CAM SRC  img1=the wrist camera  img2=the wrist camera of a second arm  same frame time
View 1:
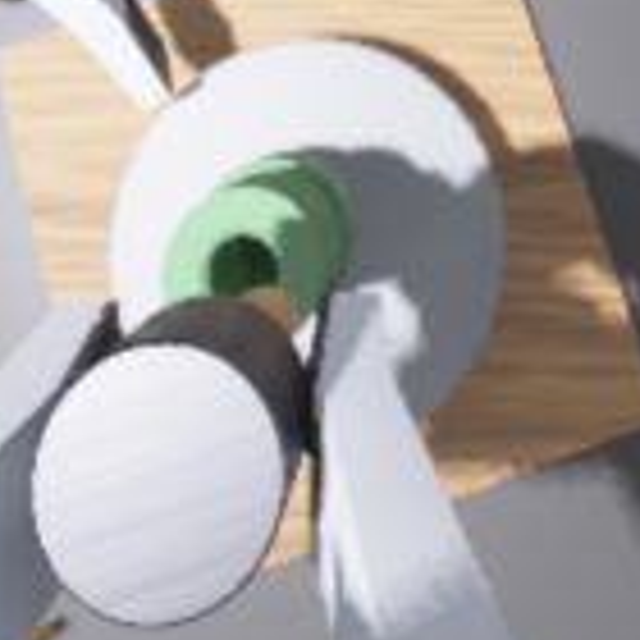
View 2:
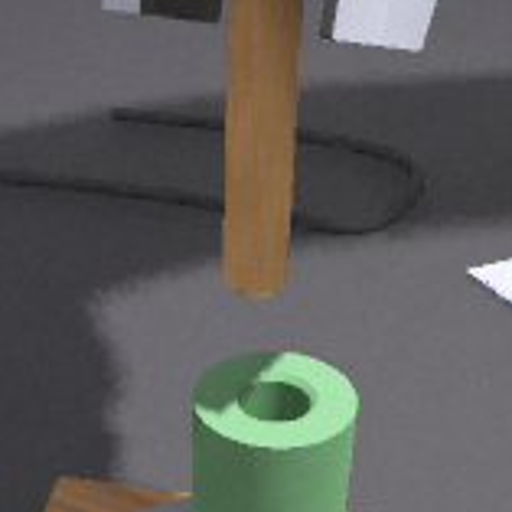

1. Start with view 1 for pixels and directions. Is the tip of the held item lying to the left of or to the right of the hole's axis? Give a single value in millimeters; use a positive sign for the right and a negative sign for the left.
6
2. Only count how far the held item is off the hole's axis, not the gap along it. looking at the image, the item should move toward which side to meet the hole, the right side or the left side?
the left side
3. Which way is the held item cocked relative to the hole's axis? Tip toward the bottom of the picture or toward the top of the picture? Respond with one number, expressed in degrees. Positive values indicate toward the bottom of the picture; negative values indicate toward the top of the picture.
0
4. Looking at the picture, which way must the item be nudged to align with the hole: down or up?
Up
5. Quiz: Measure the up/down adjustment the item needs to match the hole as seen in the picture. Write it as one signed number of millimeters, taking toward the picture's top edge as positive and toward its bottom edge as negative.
+4 mm
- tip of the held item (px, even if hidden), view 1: (266, 320)
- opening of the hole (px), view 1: (241, 273)
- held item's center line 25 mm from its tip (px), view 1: (237, 363)
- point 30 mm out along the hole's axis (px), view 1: (204, 312)
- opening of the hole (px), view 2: (274, 396)
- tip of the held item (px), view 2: (254, 287)
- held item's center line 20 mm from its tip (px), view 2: (259, 149)
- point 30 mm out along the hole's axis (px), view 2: (285, 200)
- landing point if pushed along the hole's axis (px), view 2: (251, 372)
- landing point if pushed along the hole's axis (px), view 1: (279, 301)
